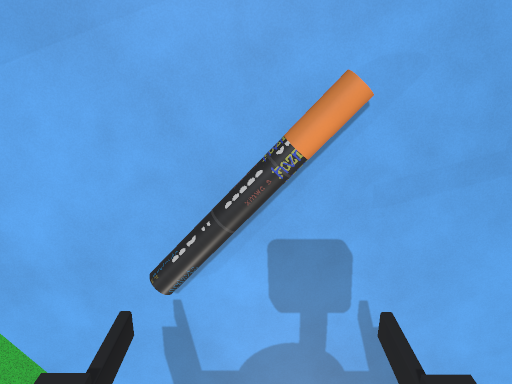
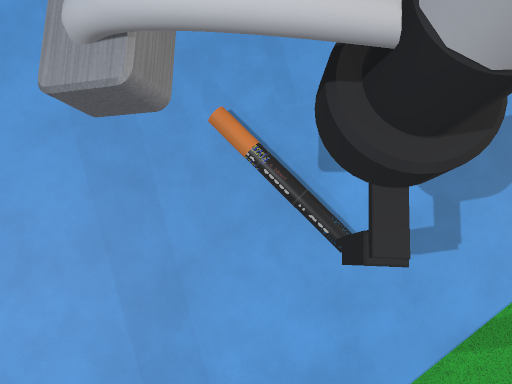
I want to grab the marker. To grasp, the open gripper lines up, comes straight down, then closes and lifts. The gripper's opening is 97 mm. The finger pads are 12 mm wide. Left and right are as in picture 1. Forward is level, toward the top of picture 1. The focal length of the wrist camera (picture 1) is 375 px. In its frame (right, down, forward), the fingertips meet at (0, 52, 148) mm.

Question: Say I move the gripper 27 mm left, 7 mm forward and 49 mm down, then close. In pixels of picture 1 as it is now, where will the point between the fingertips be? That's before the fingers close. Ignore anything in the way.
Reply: (202, 249)

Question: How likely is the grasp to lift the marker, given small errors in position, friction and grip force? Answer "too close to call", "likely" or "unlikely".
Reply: too close to call

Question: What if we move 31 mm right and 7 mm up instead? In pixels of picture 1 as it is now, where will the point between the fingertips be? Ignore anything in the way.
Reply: (337, 337)

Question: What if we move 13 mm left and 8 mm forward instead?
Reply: (222, 306)

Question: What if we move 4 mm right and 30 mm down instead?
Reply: (265, 282)

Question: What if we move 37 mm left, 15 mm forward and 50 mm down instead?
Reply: (183, 235)

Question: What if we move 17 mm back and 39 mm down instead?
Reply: (256, 302)

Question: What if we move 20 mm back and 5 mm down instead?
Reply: (255, 355)

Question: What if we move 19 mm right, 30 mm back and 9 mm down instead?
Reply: (299, 368)
